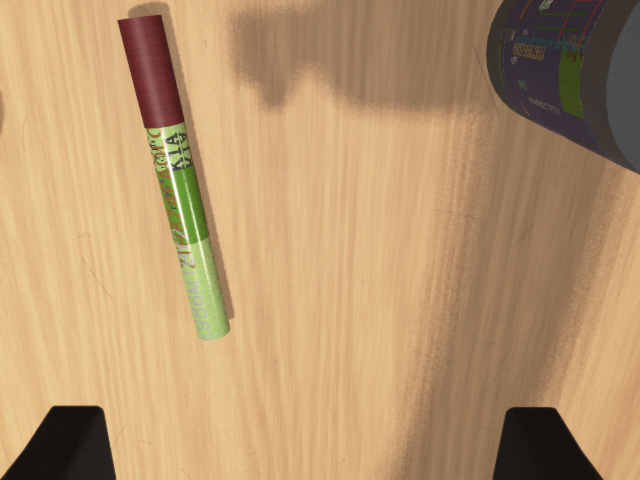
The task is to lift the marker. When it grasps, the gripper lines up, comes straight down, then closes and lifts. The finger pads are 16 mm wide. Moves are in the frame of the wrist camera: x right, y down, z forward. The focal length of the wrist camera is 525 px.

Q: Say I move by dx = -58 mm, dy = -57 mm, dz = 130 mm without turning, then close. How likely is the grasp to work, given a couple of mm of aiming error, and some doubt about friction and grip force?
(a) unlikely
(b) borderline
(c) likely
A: c

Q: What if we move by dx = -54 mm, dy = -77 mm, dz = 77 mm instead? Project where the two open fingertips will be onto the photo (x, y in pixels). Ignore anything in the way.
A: [41, 125] and [259, 128]

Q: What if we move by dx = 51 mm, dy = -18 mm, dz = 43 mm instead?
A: [363, 314] and [632, 317]

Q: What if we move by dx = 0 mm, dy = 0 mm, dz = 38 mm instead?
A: [168, 387] and [449, 389]

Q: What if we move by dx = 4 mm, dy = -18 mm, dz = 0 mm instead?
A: [131, 346] and [517, 348]
